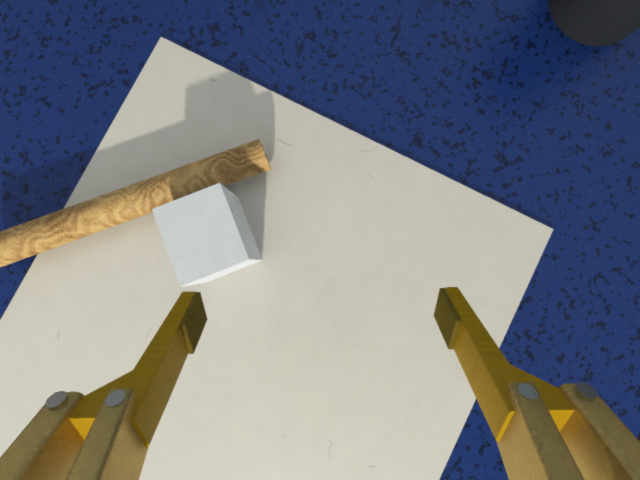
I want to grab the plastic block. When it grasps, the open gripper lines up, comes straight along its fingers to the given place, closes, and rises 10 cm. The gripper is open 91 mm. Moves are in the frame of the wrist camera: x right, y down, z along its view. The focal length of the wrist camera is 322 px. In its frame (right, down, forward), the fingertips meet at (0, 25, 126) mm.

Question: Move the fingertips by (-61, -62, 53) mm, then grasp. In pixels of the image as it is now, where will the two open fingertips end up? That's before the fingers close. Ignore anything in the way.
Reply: (128, 175) and (291, 172)

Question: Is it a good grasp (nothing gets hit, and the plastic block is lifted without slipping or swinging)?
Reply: No.

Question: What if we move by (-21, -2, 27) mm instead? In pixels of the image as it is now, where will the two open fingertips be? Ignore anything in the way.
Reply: (180, 289) and (371, 286)

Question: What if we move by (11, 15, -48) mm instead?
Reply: (176, 405) and (551, 399)

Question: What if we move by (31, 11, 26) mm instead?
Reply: (289, 317) and (481, 313)

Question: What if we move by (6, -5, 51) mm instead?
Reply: (248, 277) and (414, 274)

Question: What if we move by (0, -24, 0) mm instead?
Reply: (204, 245) and (436, 241)

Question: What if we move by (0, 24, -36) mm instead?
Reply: (157, 418) and (483, 413)

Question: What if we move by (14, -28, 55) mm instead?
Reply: (264, 236) and (425, 233)
